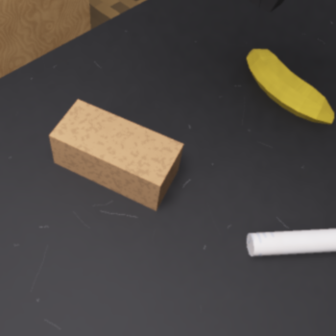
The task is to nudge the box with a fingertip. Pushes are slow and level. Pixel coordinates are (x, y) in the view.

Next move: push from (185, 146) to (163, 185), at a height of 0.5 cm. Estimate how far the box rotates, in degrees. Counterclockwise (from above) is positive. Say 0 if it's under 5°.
-28
